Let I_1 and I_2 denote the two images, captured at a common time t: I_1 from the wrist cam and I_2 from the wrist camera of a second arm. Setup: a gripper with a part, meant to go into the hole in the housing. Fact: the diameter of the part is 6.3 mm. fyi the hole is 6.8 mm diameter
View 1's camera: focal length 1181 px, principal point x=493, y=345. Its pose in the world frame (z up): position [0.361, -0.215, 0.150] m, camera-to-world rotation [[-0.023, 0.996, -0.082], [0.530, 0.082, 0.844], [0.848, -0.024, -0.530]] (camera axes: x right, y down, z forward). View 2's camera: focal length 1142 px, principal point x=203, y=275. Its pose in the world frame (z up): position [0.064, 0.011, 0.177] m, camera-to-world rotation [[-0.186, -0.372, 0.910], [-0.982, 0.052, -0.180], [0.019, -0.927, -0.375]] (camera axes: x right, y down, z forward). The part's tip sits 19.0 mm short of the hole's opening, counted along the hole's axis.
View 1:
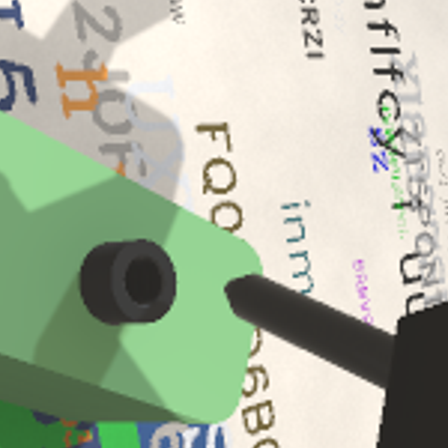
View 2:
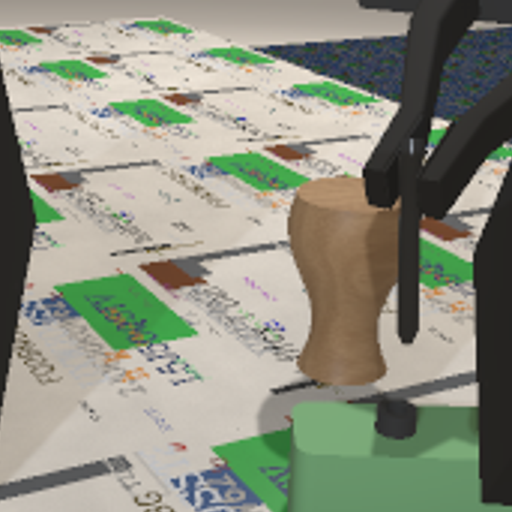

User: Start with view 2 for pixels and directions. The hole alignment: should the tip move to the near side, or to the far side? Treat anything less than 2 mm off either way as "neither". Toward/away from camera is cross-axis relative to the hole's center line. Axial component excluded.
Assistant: Near side
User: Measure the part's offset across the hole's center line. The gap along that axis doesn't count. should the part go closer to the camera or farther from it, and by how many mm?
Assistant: closer to the camera, 2.8 mm
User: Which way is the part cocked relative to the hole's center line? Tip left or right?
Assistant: Right
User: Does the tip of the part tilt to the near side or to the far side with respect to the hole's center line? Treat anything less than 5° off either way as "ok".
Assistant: Near side
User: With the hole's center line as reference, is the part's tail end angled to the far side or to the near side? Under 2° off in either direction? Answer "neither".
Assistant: Far side
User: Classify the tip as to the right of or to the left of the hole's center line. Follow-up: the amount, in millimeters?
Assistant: Right, 1.1 mm
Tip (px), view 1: x=232, y=288
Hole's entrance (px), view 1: x=145, y=281
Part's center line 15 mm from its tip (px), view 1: x=306, y=323
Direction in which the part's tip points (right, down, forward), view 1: [-0.75, -0.32, 0.58]
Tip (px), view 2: x=407, y=344
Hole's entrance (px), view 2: x=397, y=408
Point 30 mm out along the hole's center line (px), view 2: x=406, y=312
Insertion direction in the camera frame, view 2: [-0.02, 0.93, 0.37]
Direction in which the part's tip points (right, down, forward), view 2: [-0.02, 1.00, 0.02]
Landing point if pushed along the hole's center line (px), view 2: x=401, y=404
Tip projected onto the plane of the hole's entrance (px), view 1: x=132, y=294
